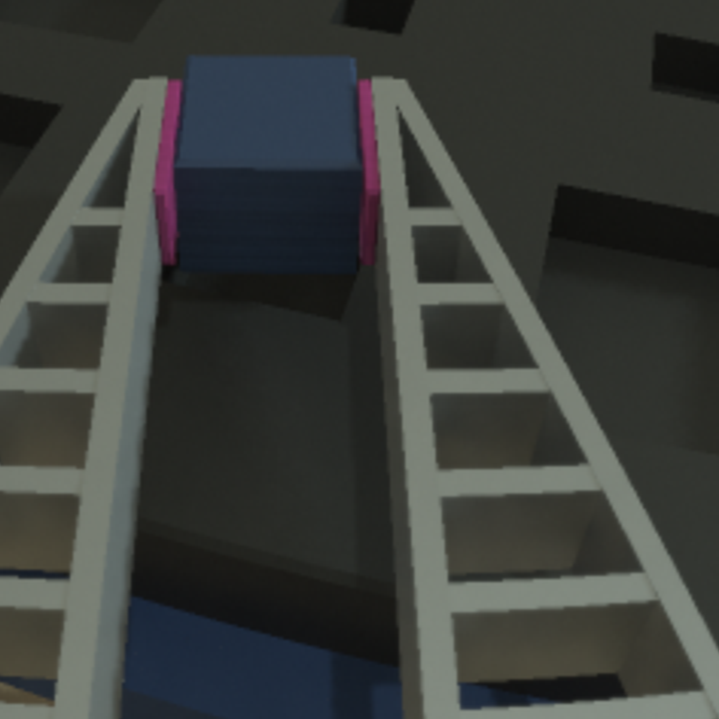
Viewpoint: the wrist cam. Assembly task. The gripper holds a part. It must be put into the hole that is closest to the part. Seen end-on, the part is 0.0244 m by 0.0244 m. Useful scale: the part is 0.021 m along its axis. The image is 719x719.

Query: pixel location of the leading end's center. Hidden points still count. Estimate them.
(269,217)
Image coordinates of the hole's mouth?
(274,234)
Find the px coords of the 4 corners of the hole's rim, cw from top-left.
(217,158), (386,192), (340,321), (154,279)
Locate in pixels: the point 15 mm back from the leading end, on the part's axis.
(269,138)
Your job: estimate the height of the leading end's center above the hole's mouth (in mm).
5.7
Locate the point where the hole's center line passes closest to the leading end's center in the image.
(274,206)
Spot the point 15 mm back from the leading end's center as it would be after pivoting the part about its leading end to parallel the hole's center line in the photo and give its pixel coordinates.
(268,138)
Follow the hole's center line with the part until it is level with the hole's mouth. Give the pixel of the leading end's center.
(269,244)
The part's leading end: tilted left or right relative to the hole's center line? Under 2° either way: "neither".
neither
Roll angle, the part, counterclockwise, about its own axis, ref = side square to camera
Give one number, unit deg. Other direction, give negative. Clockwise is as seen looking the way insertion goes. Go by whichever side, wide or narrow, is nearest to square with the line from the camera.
-1
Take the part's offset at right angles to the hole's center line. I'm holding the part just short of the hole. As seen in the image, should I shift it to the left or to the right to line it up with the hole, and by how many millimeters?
To the right, 0.8 mm
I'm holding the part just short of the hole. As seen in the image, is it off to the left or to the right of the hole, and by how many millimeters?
To the left, 0.8 mm
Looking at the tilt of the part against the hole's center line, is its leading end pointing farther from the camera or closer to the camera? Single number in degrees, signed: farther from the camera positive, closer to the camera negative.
0
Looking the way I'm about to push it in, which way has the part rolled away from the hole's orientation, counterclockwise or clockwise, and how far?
Counterclockwise, 17°.
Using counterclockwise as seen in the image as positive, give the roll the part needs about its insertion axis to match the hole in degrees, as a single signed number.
-17
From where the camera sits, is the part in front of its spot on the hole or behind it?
in front
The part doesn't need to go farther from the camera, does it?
Yes, it does.
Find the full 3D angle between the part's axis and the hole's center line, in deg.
1
